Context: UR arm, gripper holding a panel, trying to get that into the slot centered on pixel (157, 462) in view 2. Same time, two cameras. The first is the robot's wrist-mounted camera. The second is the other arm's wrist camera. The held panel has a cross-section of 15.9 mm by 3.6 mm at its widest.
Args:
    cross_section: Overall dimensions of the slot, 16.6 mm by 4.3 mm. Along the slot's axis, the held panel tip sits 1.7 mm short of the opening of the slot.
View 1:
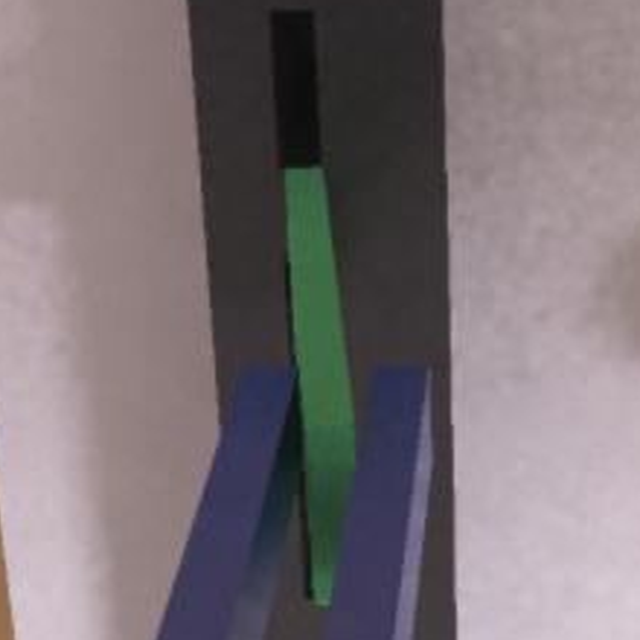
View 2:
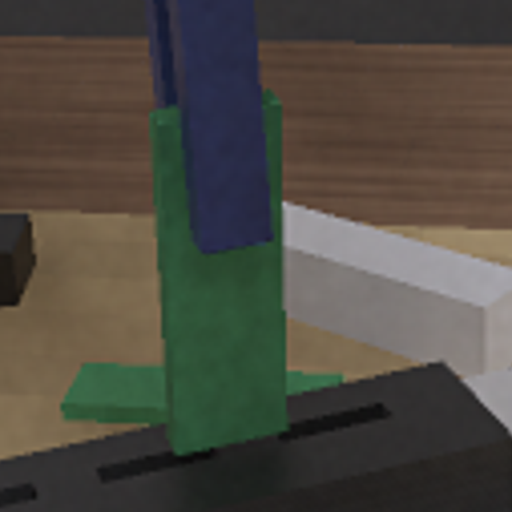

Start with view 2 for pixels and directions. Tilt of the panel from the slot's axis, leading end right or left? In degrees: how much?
Left, 2°
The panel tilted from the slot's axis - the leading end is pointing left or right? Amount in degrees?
Left, 2°
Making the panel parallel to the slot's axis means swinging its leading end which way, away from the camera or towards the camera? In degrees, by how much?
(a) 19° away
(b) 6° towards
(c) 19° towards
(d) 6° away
b
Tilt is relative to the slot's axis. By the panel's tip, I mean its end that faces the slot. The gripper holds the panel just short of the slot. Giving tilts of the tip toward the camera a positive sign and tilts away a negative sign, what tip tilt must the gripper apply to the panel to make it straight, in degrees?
+6°
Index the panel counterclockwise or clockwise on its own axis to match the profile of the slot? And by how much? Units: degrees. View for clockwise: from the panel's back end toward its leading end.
0°
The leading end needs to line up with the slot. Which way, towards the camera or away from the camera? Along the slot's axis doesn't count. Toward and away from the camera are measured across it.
Towards
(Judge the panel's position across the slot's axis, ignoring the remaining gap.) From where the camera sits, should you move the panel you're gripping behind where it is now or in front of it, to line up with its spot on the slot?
In front
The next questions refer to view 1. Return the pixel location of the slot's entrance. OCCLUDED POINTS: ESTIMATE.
[308, 323]
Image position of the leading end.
[307, 241]
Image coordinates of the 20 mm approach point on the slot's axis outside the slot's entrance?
[294, 423]
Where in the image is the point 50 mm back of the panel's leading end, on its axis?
[333, 515]
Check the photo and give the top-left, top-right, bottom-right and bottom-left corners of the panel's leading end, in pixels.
[284, 168], [322, 166], [329, 311], [293, 313]
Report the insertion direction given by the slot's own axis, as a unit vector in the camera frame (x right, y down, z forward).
[-0.06, -0.37, 0.93]
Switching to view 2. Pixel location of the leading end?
[228, 437]
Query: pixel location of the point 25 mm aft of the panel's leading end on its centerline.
[221, 280]
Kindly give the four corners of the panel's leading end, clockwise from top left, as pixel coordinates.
[168, 442], [278, 417], [287, 432], [176, 457]
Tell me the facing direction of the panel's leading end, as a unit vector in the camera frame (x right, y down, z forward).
[0.04, 0.82, 0.58]
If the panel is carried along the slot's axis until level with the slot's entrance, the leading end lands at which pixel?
[229, 447]
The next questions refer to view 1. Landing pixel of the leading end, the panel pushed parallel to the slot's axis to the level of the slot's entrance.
[308, 234]
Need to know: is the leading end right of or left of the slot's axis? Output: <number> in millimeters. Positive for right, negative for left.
-1.3
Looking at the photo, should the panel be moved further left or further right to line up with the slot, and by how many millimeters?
Further right, 1.3 mm
